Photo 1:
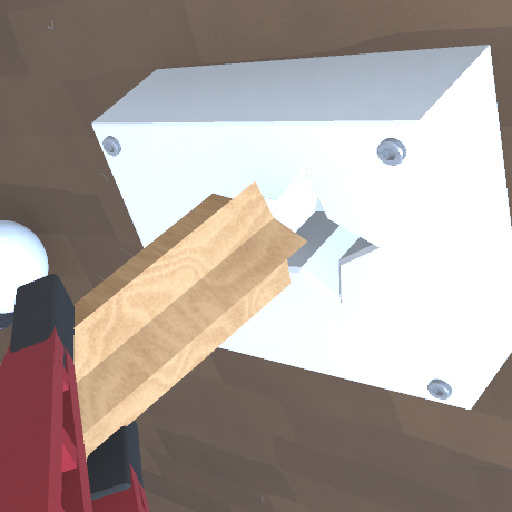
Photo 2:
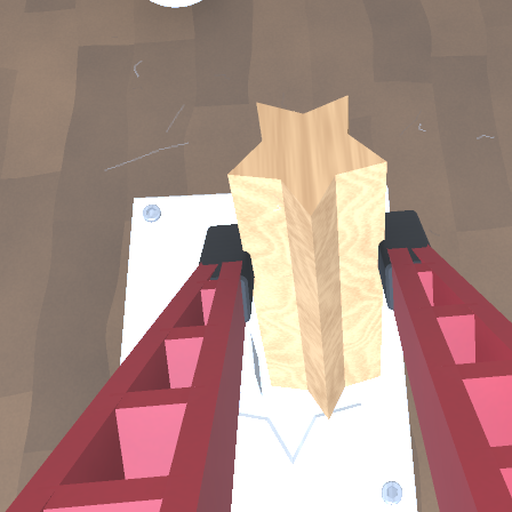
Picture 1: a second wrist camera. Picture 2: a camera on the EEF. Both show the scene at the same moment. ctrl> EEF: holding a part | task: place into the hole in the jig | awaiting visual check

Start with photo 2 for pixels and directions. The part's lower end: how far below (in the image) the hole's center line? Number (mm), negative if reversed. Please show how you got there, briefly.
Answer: Tip at (324, 364), hole at (290, 383)
Gap along the axis ≈ 9.3 mm
Pushed straight in, it lands at (325, 375)
Its miss has a component of 8.7 px toward the top of the picture
Scale that way ≈ 4.14 px/mm
Offset = 8.7 / 4.14 = 2.1 mm
=> -2.1

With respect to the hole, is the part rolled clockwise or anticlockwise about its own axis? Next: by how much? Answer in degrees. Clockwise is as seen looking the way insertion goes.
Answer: 2 degrees anticlockwise

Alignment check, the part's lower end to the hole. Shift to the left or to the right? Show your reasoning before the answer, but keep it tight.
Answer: Tip at (324, 364), hole at (290, 383)
Gap along the axis ≈ 9.3 mm
Pushed straight in, it lands at (325, 375)
Its miss has a component of 34.4 px to the right
Scale that way ≈ 4.1 px/mm
Offset = 34.4 / 4.1 = 8.4 mm
=> left

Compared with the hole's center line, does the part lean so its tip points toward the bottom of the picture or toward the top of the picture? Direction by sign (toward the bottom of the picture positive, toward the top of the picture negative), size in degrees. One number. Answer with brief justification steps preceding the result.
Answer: Tip at (324, 364)
50 mm back along its center line: (314, 250)
If it were straight, that would be at (319, 288)
The difference has a component of 38.4 px toward the top of the picture
At about 5.02 px/mm, that's 38.4 / 5.02 = 7.6 mm
Its rear end leans asin(7.6 / 50) = 9° that way, so its tip points toward the bottom of the picture
=> +9

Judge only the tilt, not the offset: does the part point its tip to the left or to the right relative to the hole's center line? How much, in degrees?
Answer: 1 degree right
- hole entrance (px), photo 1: (300, 238)
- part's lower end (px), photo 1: (259, 231)
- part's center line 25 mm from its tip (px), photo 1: (174, 302)
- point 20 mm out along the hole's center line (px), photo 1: (247, 295)
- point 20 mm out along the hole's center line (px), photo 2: (286, 360)
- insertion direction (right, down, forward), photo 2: [0.01, 0.52, 0.85]
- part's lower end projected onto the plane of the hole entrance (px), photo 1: (284, 205)

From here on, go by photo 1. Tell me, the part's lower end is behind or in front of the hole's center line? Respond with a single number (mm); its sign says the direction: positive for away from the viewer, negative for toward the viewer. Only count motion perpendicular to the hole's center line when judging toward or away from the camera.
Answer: -4.4

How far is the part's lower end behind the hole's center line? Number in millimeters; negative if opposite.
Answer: -4.4
